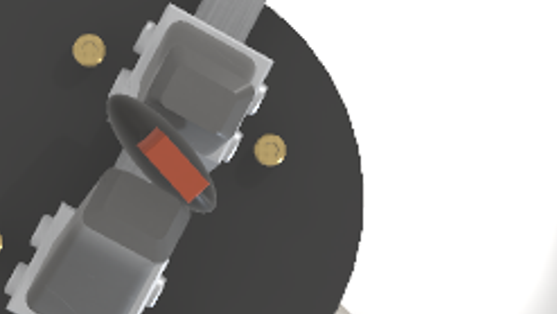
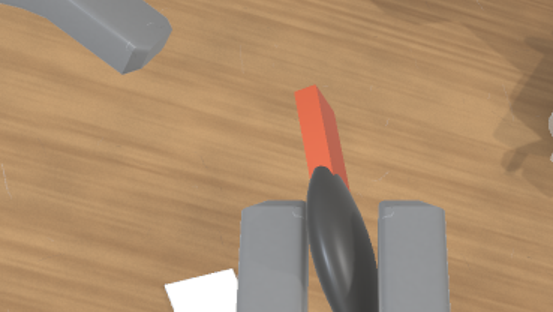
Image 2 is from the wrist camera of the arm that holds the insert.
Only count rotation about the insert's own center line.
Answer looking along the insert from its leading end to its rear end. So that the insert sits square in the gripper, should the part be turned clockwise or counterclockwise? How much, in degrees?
19° counterclockwise
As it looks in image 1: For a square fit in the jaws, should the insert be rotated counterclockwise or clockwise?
Counterclockwise
